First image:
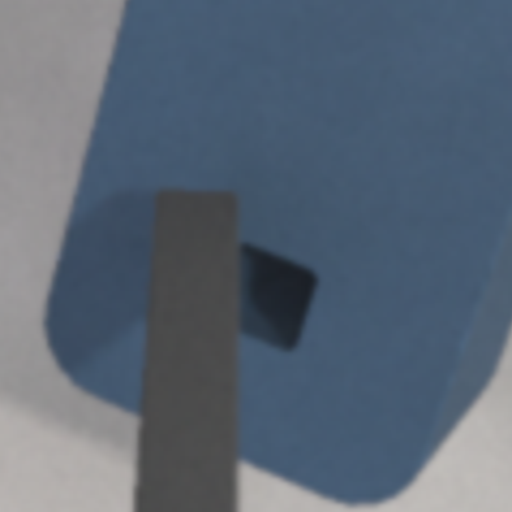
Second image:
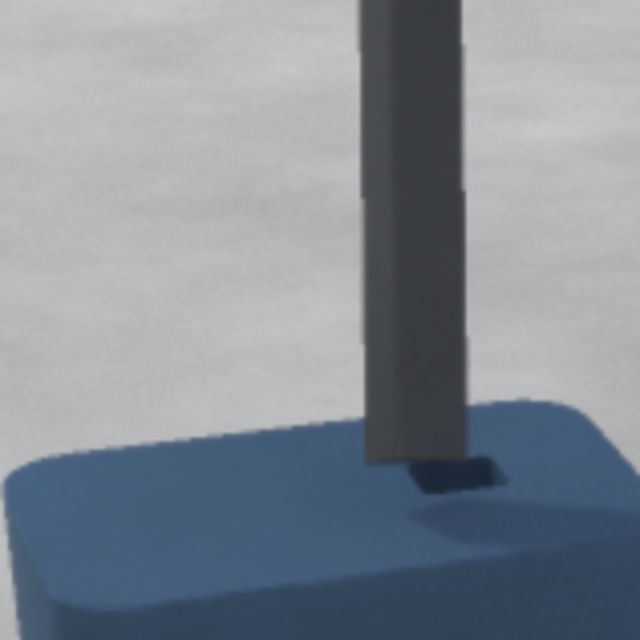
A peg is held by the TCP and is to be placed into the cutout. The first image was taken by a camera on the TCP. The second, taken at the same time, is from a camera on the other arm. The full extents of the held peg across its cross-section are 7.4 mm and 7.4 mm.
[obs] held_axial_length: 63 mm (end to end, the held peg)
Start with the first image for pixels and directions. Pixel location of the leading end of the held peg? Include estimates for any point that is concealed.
(196, 227)
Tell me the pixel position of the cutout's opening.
(266, 297)
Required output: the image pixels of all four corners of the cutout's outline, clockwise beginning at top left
(237, 239), (320, 273), (294, 355), (212, 321)
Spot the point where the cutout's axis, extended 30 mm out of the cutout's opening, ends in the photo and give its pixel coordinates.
(140, 393)
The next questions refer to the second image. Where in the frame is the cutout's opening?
(457, 475)
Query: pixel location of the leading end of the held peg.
(416, 461)
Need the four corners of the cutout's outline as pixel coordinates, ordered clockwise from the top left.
(403, 465), (489, 454), (512, 484), (425, 496)
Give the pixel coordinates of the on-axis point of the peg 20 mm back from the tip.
(413, 249)
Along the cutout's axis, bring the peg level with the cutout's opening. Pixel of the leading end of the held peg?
(419, 508)
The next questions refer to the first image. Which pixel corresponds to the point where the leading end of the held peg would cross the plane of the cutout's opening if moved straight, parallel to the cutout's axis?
(214, 216)
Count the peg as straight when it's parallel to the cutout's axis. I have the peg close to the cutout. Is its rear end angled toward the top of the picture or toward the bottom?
Bottom
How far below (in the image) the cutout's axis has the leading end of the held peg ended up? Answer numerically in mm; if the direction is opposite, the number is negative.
-7.2
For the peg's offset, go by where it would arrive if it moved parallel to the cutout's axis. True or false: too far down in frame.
False
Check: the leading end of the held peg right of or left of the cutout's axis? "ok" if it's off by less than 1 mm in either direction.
Left
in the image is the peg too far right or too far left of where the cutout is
too far left
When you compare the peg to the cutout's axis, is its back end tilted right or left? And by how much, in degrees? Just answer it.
20° right
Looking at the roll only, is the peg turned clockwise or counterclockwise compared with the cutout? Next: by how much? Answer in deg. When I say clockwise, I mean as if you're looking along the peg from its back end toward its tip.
12° counterclockwise
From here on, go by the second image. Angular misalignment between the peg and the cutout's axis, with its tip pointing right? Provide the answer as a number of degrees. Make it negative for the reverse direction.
-3
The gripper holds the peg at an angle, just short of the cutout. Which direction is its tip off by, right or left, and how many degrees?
Left, 3 degrees
